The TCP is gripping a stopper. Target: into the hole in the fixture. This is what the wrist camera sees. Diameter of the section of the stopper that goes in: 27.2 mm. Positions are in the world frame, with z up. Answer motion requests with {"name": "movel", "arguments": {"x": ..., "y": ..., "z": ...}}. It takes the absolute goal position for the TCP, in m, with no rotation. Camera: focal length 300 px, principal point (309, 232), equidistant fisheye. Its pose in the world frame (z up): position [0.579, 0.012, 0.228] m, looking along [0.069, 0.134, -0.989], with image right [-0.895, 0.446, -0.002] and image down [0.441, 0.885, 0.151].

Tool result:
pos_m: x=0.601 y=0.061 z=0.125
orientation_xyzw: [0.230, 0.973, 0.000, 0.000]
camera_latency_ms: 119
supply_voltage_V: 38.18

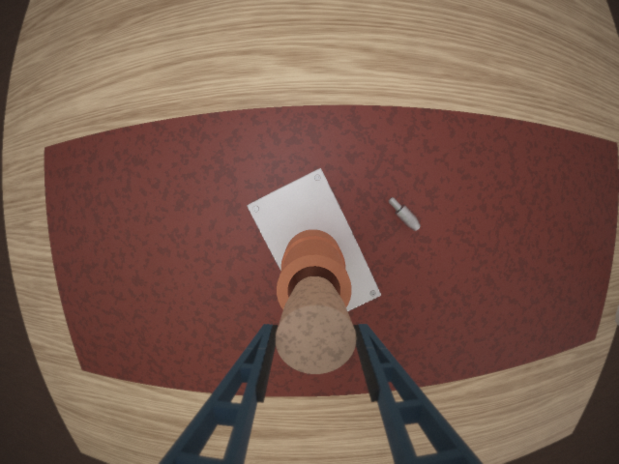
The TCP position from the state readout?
x=0.601 y=0.061 z=0.125
